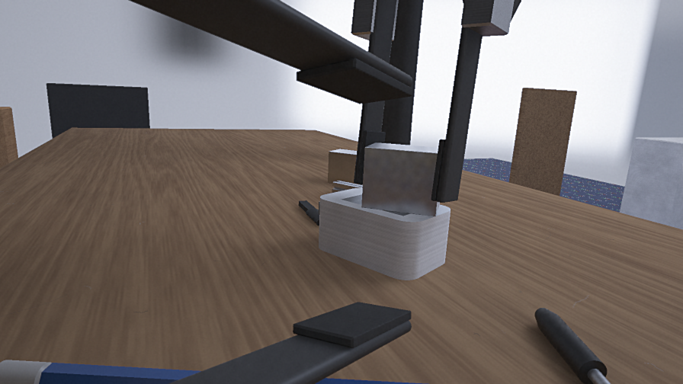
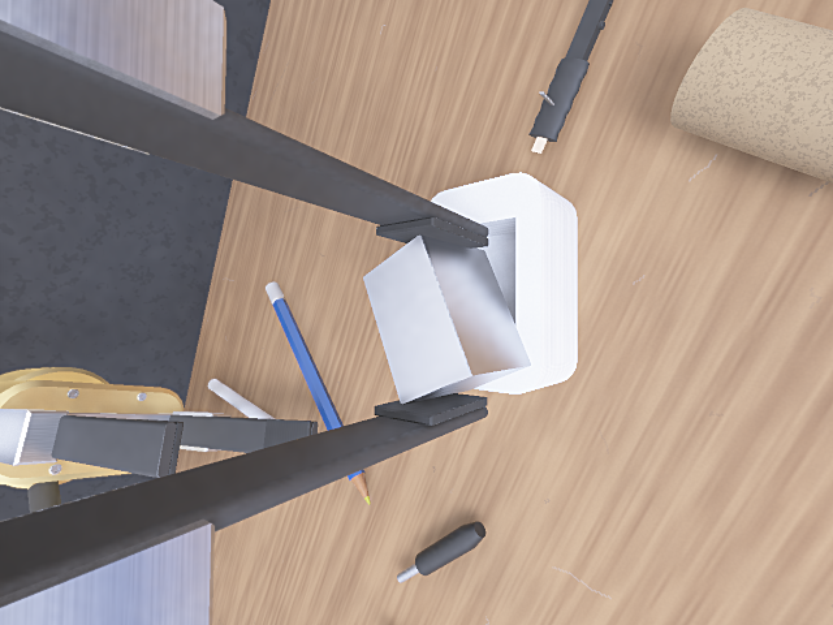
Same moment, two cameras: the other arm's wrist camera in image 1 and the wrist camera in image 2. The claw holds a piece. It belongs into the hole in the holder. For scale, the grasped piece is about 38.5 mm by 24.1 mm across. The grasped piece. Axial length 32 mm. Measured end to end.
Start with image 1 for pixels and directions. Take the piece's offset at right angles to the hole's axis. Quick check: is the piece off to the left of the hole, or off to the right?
It's off to the right.
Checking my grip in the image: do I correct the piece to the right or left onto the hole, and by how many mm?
Left, 8.9 mm
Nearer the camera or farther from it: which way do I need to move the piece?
Farther from it.
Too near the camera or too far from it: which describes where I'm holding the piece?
Too near the camera.
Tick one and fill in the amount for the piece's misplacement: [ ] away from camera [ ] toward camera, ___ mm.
Toward camera, 5.6 mm
